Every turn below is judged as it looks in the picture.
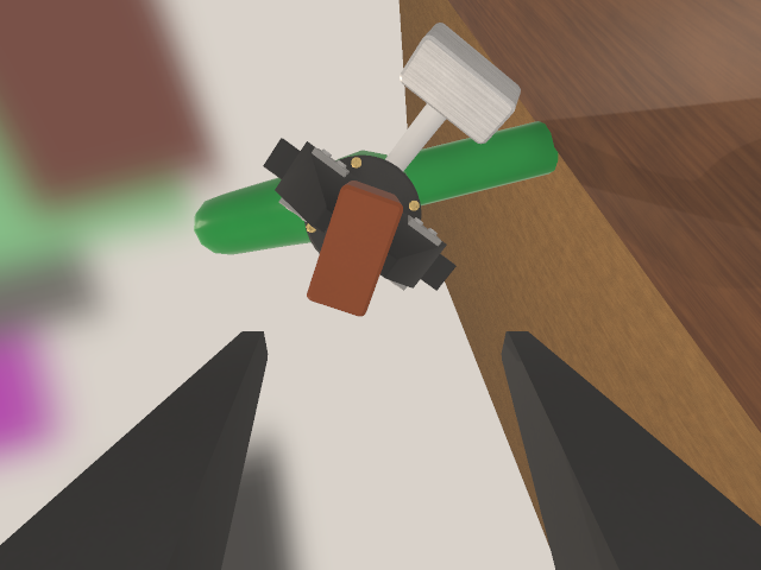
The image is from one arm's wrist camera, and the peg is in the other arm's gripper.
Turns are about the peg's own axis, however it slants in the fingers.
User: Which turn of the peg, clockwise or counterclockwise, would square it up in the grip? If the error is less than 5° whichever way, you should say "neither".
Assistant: Clockwise

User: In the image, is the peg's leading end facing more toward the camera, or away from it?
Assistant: Toward
